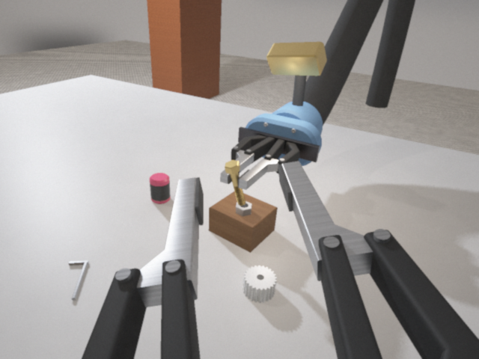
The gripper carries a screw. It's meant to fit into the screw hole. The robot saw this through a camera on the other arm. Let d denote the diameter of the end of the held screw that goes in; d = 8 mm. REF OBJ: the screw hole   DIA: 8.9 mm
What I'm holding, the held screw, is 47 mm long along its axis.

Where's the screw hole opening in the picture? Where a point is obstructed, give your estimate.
[244, 205]
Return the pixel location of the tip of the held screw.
[241, 203]
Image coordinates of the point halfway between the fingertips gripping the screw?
[233, 181]
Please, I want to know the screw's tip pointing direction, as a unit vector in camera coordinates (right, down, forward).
[0.21, 0.80, 0.57]
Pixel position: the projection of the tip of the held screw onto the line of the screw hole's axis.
[244, 200]
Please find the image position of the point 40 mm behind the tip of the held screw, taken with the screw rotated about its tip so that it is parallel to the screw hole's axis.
[244, 166]
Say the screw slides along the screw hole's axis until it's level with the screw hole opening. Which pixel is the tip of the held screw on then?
[241, 207]
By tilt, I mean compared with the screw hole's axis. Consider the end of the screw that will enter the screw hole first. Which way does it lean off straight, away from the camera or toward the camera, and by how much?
Away from the camera, 7°
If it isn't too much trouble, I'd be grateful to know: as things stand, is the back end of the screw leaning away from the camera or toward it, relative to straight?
Toward
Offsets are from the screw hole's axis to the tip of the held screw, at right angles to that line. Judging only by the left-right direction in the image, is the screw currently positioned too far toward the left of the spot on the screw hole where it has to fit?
Yes
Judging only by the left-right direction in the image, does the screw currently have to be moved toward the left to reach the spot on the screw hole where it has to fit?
No
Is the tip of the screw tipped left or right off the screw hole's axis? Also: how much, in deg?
Right, 15°
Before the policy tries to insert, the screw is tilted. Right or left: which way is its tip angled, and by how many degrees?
Right, 15 degrees
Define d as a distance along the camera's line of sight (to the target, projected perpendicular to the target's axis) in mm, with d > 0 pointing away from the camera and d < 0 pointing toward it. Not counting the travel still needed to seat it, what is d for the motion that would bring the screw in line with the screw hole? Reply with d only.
4.2
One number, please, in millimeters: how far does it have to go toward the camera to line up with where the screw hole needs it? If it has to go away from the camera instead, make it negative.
-4.2 mm
